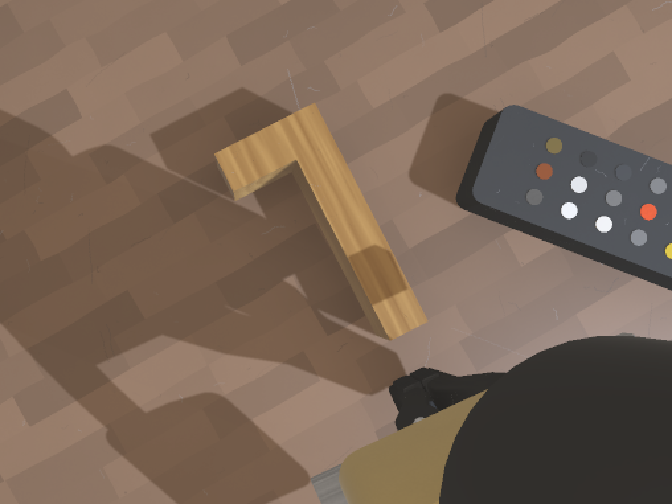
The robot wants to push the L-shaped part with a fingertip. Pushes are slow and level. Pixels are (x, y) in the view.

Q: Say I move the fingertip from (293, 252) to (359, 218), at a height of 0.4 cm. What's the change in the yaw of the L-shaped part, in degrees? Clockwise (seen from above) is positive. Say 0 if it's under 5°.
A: -24
